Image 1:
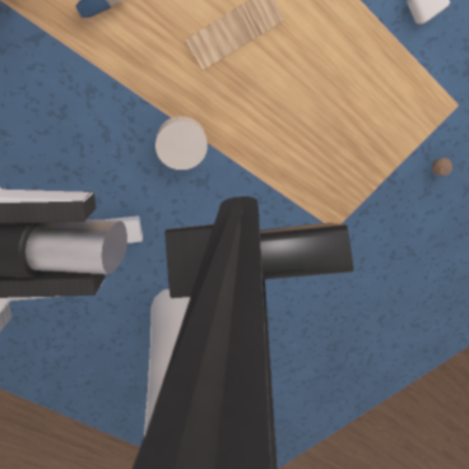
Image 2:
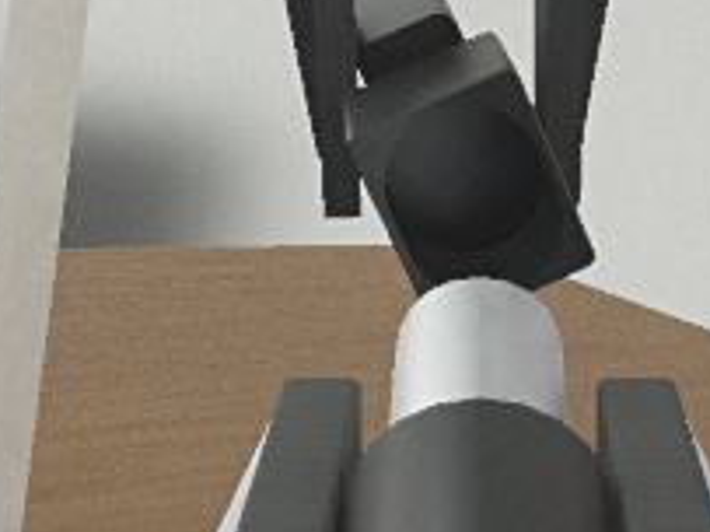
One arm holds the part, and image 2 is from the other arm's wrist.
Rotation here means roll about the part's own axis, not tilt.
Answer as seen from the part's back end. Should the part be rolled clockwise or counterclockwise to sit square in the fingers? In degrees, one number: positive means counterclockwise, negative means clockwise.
23

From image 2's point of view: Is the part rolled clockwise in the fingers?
No

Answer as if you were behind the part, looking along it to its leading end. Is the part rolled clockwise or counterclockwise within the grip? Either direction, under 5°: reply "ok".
Clockwise
